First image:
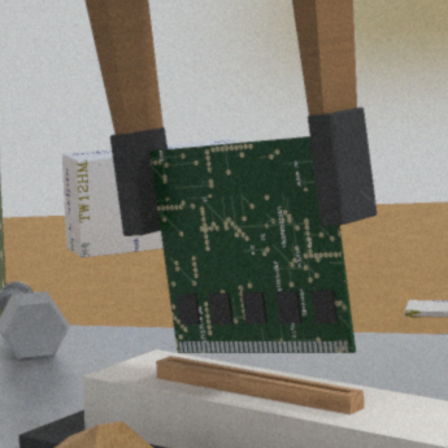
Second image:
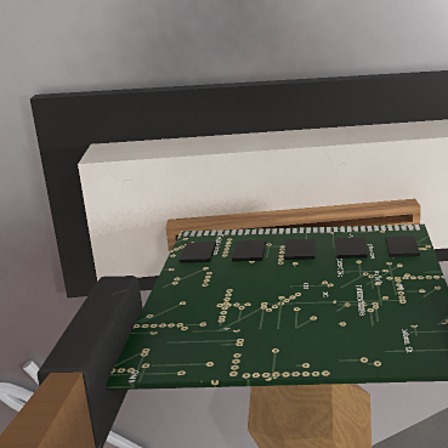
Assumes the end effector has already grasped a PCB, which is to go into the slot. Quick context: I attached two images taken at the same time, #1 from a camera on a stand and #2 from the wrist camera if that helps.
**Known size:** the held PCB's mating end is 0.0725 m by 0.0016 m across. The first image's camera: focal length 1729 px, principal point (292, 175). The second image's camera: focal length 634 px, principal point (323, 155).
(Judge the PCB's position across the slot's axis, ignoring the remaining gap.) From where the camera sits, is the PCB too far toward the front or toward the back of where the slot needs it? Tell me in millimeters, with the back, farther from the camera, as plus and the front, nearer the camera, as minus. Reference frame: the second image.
-2.5 mm
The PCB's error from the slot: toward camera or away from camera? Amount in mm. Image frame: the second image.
Toward camera, 2.5 mm.
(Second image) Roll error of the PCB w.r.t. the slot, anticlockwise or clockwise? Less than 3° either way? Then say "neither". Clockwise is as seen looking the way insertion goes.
neither
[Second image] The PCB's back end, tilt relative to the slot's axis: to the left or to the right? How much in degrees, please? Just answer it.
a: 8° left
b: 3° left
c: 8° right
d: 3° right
a
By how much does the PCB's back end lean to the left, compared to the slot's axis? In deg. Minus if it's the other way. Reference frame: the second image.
8
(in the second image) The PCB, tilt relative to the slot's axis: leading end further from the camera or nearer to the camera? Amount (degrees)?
further, 2°
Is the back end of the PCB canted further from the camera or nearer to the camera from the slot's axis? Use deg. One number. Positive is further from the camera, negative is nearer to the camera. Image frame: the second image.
-2
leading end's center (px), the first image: (263, 352)
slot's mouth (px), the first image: (256, 375)
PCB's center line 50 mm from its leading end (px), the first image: (243, 201)
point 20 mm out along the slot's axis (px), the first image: (254, 315)
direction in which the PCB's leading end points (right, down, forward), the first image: [0.13, 0.99, 0.07]
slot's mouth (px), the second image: (296, 228)
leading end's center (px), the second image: (302, 229)
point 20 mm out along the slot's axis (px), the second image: (304, 259)
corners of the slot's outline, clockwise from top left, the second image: (176, 234), (411, 214), (411, 222), (177, 243)
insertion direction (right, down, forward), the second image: [-0.14, -0.33, 0.93]
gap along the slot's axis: 7.0 mm
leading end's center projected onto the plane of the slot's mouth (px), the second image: (300, 219)
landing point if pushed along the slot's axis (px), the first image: (264, 373)
